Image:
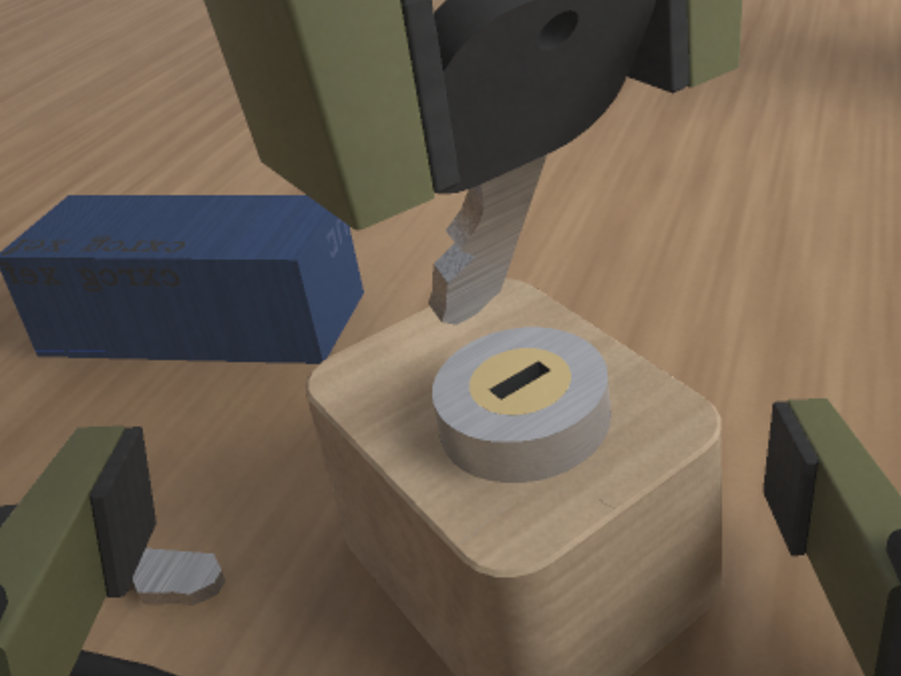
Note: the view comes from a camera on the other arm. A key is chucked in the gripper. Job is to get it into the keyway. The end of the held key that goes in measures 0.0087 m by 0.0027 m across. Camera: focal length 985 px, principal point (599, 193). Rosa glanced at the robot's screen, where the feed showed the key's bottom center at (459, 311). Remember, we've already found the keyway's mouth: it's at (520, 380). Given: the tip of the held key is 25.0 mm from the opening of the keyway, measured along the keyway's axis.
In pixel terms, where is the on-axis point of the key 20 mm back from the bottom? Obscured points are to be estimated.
(487, 212)
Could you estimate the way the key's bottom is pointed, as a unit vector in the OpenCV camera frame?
[-0.25, 0.59, 0.77]
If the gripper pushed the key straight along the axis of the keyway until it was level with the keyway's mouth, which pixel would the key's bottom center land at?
(485, 470)
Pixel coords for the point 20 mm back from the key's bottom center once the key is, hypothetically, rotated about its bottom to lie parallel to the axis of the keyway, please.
(433, 157)
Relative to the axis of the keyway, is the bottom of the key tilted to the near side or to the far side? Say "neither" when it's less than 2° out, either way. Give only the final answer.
far side
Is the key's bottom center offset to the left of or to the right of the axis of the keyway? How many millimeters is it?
6.4 mm left
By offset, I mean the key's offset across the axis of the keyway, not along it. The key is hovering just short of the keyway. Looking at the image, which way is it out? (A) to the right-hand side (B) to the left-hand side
B
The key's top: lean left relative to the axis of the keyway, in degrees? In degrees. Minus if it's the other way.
-14
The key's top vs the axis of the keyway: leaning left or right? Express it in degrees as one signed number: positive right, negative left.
14
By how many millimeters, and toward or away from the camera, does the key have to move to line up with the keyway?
16.6 mm away from the camera.
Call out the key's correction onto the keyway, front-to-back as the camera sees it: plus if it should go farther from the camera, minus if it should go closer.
+16.6 mm
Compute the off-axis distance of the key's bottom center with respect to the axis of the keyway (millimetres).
17.8
